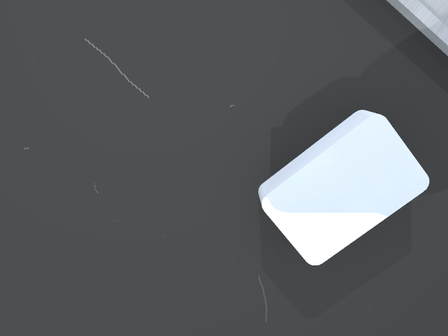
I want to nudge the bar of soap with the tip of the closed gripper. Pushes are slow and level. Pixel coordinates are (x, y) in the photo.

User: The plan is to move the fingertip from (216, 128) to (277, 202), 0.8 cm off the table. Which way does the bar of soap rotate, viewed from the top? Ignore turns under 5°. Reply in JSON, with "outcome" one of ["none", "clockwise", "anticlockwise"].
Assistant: {"outcome": "anticlockwise"}
